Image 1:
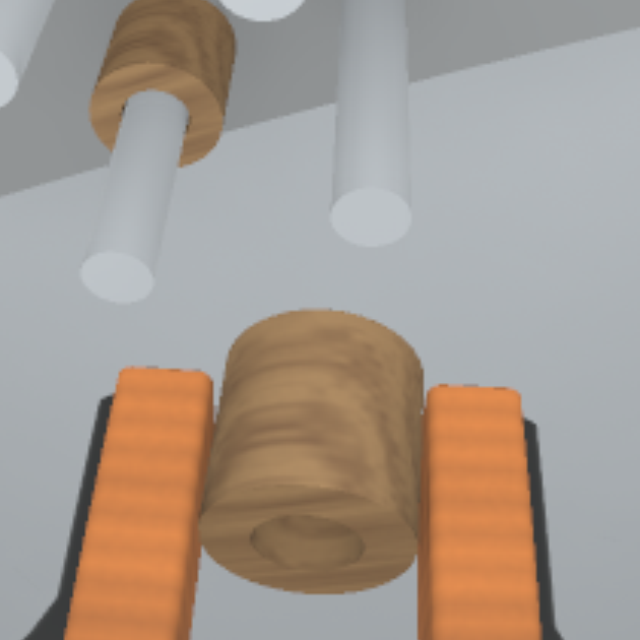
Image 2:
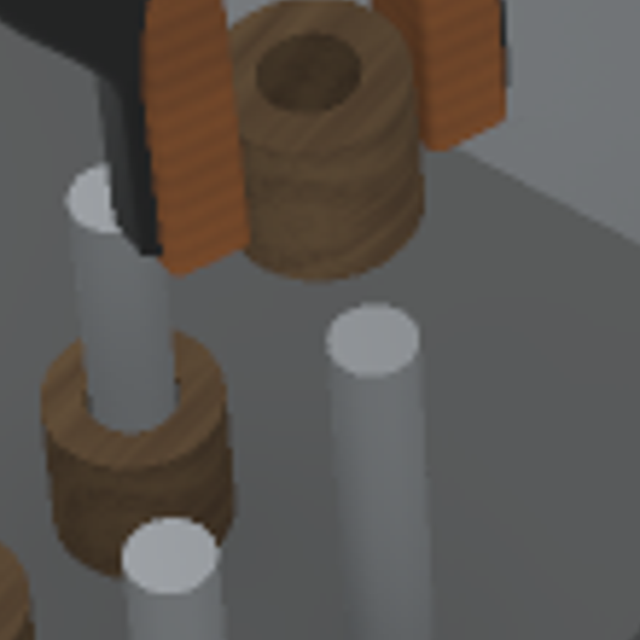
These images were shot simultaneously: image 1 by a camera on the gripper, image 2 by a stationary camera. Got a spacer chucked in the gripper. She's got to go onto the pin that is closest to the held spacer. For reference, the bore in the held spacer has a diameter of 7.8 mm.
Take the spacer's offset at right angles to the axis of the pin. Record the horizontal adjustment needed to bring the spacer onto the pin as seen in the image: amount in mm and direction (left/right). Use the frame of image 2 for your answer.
3.0 mm right

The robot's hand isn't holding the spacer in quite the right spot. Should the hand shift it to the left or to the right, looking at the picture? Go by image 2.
It should shift it to the right.

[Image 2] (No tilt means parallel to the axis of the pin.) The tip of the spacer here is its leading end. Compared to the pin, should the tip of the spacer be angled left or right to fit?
Left.

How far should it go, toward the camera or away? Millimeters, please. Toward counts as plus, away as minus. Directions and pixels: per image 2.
-1.3 mm
